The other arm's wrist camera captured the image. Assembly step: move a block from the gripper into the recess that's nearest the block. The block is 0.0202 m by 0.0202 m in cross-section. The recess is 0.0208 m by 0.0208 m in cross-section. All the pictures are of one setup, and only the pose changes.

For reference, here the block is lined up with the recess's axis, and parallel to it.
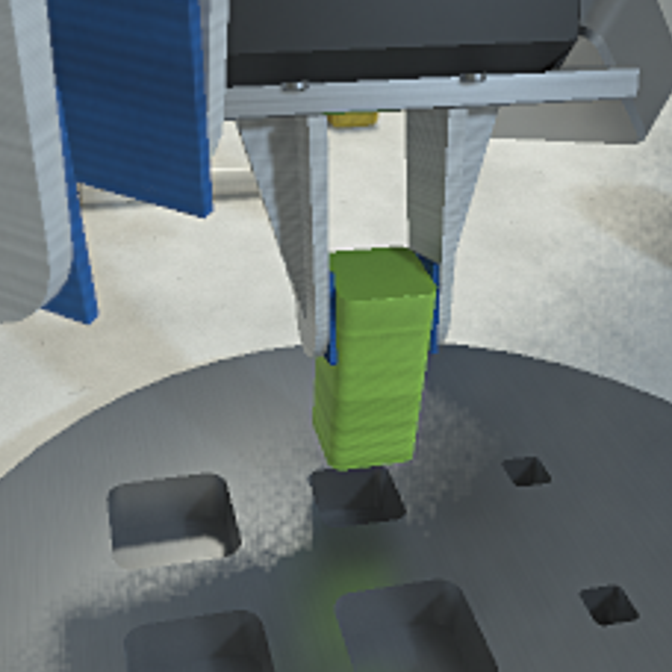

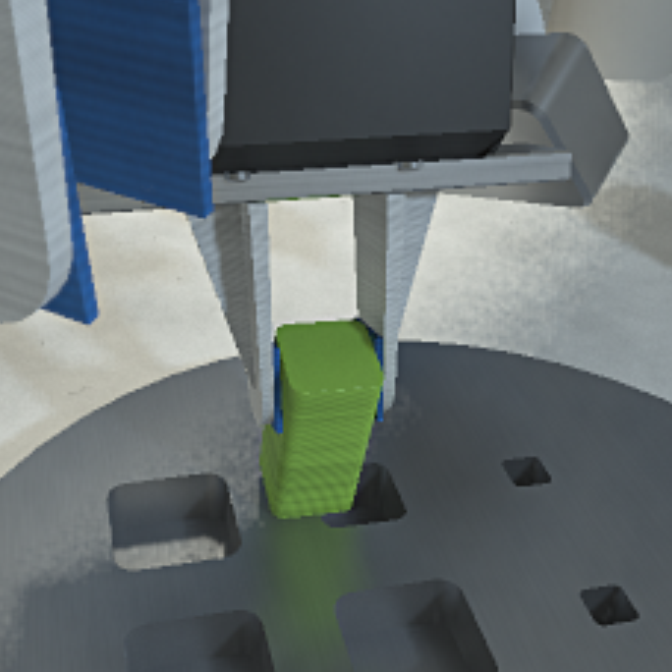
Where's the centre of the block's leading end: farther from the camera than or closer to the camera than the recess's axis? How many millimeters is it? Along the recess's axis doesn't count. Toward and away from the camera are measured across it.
Farther, 1 mm
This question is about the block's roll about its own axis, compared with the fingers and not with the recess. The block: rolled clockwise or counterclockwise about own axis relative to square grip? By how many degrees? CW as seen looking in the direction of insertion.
0°
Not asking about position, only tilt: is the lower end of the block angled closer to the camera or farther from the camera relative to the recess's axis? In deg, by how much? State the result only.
Farther, 10°
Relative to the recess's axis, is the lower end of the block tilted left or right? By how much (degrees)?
Left, 5°
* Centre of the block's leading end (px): (305, 481)
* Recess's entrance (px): (356, 494)
